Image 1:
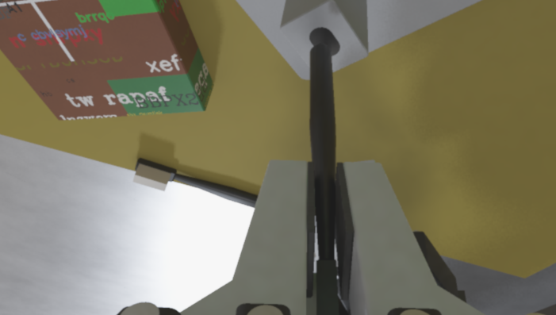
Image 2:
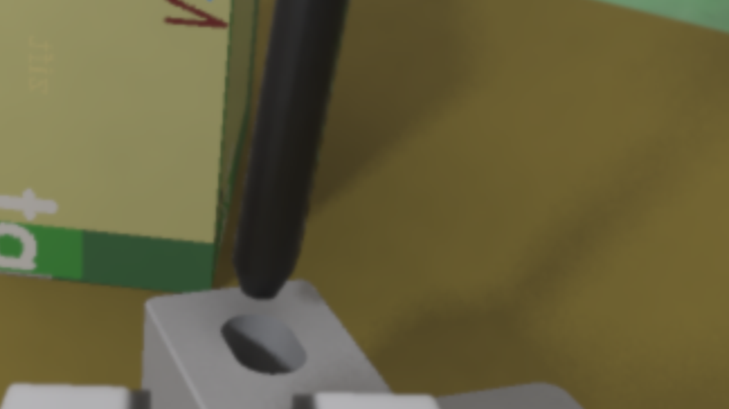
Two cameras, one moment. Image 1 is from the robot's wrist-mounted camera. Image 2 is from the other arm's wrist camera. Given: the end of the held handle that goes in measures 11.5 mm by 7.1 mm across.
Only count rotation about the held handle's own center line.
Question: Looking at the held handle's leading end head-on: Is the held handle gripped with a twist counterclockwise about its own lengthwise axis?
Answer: No
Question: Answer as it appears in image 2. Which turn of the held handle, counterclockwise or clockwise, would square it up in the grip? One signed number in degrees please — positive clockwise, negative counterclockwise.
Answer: 5
